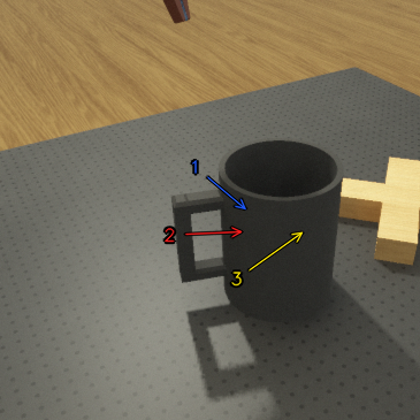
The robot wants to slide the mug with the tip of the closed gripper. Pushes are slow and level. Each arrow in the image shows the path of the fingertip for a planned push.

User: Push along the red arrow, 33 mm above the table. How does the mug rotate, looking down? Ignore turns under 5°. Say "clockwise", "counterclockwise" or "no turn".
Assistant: clockwise
